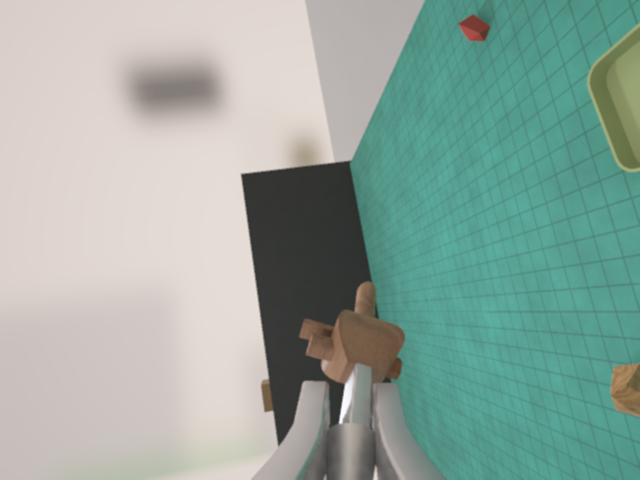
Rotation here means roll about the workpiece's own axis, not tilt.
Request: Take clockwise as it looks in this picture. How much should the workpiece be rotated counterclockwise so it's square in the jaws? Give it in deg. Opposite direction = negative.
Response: 16

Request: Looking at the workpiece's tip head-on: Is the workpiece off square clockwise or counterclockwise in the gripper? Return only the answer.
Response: Counterclockwise

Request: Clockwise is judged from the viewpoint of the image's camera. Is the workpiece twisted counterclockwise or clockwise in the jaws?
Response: Clockwise

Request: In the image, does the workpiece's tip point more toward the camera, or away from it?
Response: Away
